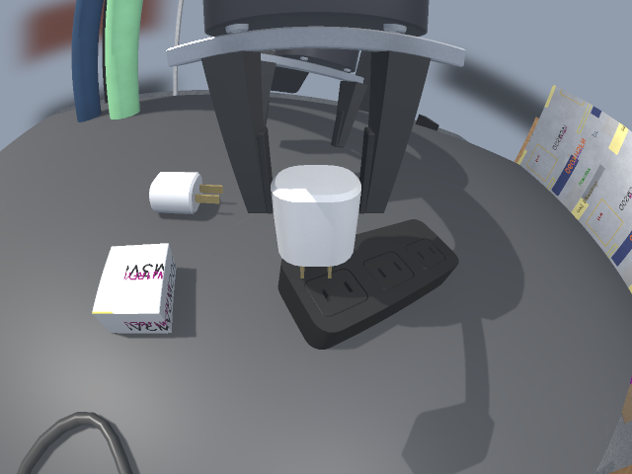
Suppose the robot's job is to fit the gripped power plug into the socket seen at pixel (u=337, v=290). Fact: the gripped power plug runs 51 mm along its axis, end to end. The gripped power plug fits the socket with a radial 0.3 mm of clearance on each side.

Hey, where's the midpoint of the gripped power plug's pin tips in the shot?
[316, 273]

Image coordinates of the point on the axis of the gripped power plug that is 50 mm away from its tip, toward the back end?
[316, 180]

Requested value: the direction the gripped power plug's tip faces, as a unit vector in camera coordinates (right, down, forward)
[0.00, 0.75, 0.66]

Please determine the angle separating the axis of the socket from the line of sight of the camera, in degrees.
38°

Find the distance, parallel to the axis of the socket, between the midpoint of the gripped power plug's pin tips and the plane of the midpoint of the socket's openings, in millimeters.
1.5 mm

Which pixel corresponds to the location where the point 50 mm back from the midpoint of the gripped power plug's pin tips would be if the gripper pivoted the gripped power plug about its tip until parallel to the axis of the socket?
[343, 184]

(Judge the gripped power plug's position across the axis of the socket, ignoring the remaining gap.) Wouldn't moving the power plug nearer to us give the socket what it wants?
Yes

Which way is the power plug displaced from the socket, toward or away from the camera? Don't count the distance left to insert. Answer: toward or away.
away

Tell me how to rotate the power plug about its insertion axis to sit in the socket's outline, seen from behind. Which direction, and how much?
Counterclockwise, 30 degrees

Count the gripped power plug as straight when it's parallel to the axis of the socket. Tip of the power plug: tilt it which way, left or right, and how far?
11° to the left

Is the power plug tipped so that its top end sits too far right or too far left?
left

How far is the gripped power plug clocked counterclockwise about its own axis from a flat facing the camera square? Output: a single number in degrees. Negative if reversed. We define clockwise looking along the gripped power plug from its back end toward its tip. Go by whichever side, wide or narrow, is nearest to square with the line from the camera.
0
